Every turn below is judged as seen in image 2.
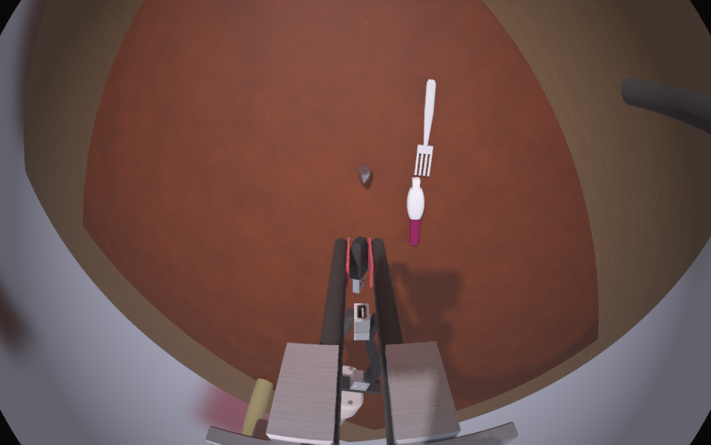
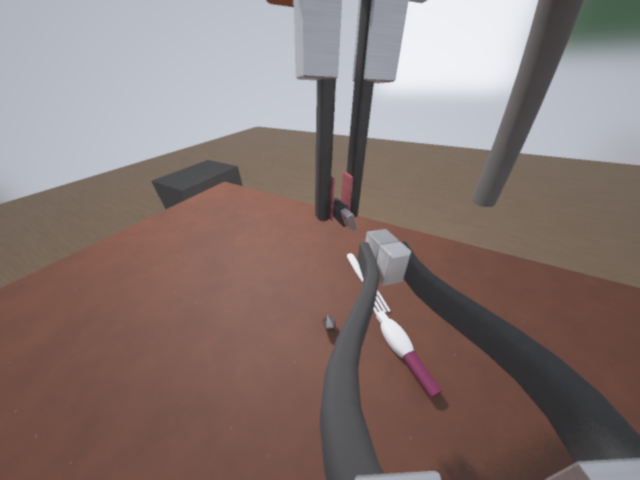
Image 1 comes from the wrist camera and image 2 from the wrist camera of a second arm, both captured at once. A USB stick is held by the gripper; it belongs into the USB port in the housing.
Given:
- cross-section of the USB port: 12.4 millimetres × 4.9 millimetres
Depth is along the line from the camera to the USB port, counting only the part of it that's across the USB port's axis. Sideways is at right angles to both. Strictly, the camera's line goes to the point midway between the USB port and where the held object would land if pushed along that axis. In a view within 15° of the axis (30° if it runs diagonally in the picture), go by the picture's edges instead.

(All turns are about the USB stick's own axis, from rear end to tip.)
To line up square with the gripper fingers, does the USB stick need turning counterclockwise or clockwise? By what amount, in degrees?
22° clockwise

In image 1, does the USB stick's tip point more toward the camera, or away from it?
away
